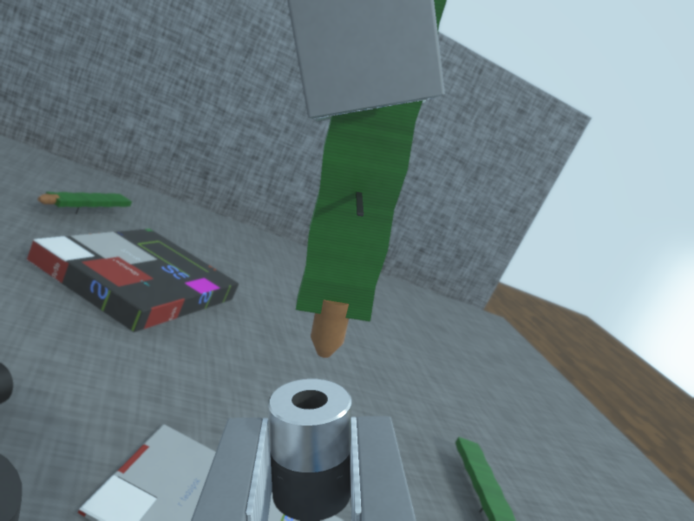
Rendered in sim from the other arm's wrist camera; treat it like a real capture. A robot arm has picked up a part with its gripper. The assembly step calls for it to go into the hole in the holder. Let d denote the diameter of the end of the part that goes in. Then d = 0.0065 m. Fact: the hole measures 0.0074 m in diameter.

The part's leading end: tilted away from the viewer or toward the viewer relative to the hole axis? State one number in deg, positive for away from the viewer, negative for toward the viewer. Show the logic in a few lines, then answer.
If it were straight, the part would be seen about 62° from end-on
It's seen about 54° from end-on
Its back end leans 62 - 54 = 8° toward the viewer, so its leading end points away from the viewer
So: 8
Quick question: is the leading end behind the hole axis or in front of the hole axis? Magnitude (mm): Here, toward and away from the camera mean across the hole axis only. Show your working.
Leading end at [324, 353], hole at [309, 399]
Gap along the axis ≈ 11.5 mm
Pushed straight in, it lands at [324, 405]
Its miss has a component of 6.5 px toward the viewer
Scale that way ≈ 2.74 px/mm
Offset = 6.5 / 2.74 = 2.4 mm
So: in front, 2.4 mm
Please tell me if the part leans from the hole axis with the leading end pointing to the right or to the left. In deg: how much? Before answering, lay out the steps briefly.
Leading end at [324, 353]
30 mm back along its center line: [353, 210]
If it were straight, that would be at [322, 200]
The difference has a component of 30.8 px to the right
At about 5.78 px/mm, that's 30.8 / 5.78 = 5.3 mm
Its back end leans asin(5.3 / 30) = 10° that way, so its leading end points to the left
So: left, 10°
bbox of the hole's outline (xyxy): [291, 389, 327, 409]
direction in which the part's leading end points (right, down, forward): [-0.19, 0.87, 0.45]
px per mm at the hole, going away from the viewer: 2.7
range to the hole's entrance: 12.5 cm
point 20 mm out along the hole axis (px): [307, 308]
